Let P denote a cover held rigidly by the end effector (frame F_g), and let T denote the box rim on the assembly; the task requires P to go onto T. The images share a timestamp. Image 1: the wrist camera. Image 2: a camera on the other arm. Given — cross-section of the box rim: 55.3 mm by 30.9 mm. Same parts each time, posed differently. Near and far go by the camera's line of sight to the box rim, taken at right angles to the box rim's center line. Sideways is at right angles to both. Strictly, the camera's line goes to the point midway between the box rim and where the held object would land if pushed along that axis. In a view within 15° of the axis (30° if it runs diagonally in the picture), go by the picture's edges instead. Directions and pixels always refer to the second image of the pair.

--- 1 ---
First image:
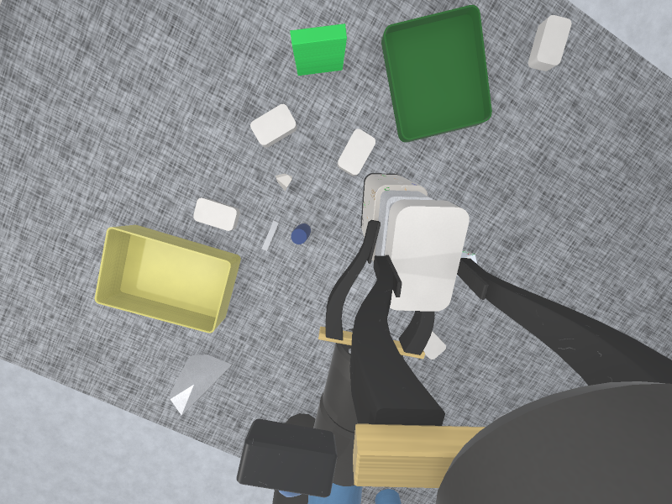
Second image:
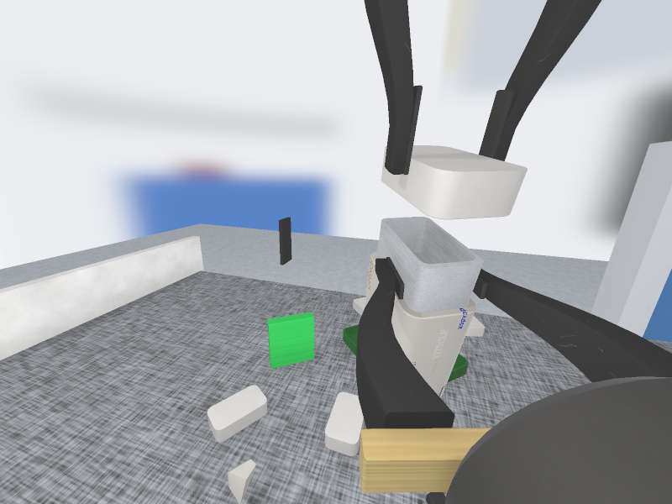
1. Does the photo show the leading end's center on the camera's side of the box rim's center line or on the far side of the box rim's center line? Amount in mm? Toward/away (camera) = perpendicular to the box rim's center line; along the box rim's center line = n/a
0.0 mm

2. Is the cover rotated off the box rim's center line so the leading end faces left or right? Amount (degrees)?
0.0°

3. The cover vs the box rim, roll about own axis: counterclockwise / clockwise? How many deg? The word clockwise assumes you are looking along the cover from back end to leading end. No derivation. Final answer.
0.0°

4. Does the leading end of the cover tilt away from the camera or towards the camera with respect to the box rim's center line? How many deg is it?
0.0°

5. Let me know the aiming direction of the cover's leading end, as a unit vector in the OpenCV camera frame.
[-0.03, 0.87, 0.49]

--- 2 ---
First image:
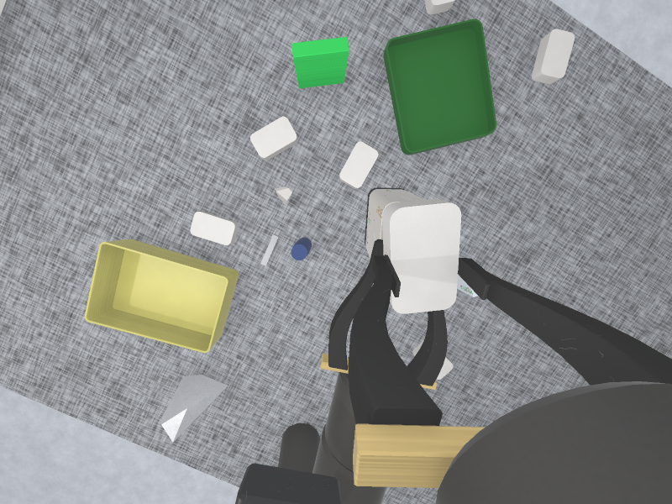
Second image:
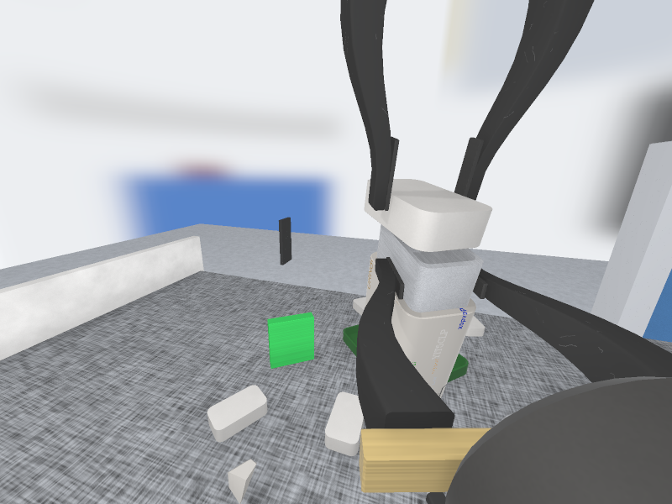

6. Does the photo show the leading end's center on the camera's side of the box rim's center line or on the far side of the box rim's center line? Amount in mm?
far side, 3.8 mm

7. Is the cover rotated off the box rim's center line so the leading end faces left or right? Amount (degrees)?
left, 1.1°

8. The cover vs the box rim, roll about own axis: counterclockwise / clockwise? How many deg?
counterclockwise, 7.0°

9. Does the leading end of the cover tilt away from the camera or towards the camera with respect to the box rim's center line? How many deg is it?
towards, 3.3°

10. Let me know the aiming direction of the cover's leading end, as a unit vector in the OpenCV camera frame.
[-0.06, 0.89, 0.45]
